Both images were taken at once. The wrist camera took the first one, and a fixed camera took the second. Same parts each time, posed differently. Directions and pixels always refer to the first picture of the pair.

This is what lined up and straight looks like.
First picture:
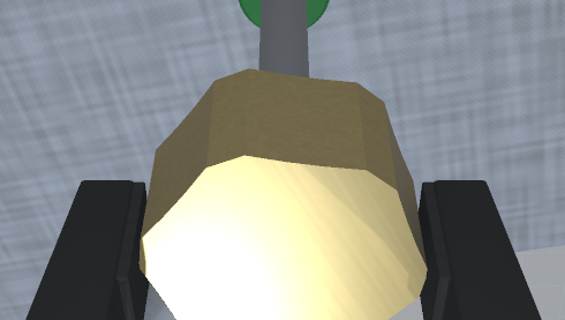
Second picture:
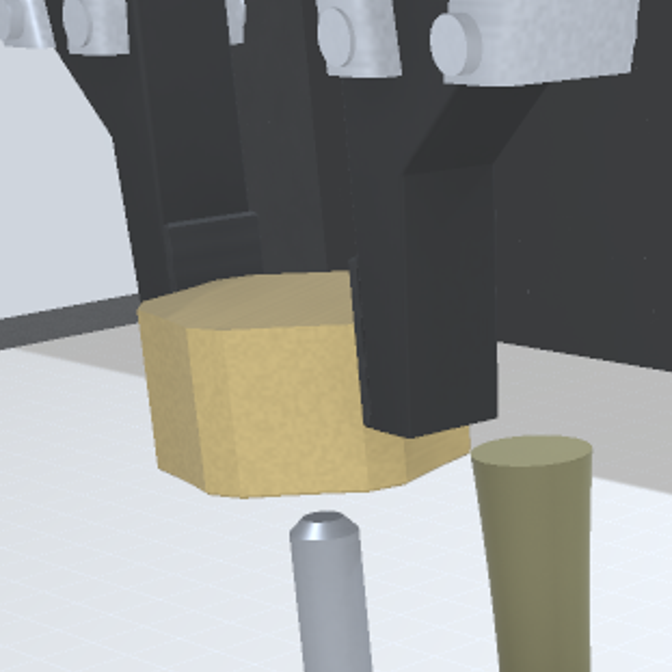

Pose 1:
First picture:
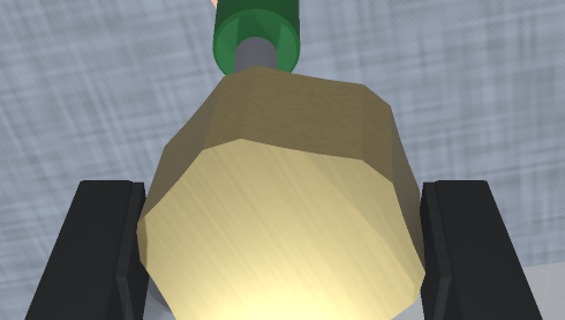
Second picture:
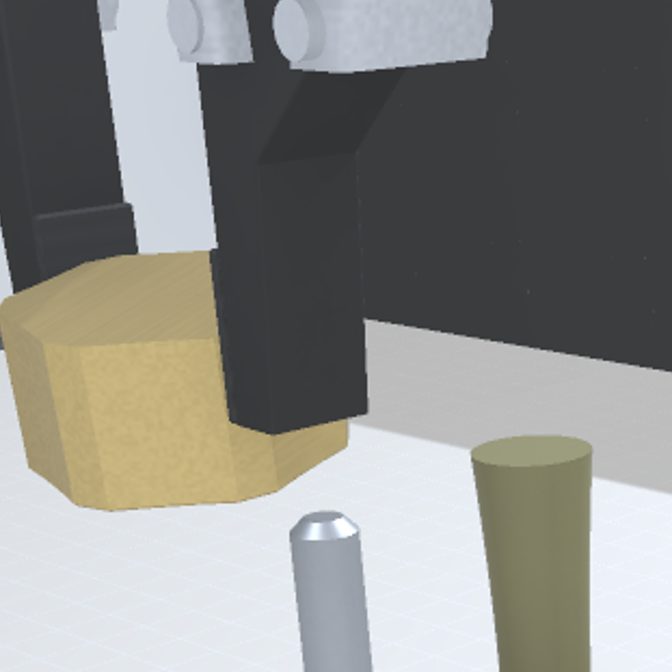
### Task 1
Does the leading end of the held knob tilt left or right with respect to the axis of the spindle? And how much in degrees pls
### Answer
right, 5°
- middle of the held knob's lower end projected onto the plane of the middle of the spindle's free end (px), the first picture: (290, 141)
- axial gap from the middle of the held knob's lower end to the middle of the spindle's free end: 7.6 mm
